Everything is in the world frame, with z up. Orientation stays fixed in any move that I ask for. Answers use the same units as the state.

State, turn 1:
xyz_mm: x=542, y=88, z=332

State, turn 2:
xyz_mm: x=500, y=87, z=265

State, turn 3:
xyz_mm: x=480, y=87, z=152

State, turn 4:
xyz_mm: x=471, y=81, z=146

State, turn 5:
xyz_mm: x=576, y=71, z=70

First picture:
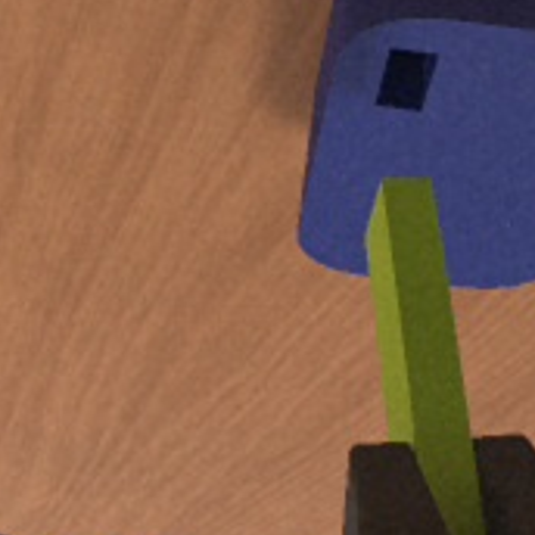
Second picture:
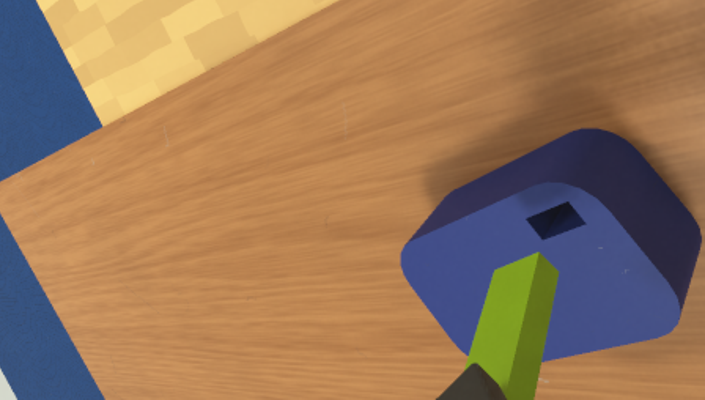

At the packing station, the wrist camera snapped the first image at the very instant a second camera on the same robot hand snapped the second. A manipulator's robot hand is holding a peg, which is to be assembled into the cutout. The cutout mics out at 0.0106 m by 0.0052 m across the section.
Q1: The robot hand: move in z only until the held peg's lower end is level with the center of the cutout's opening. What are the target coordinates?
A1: x=576, y=71, z=55

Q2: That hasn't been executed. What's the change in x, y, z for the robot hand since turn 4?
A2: x=105, y=-10, z=-76
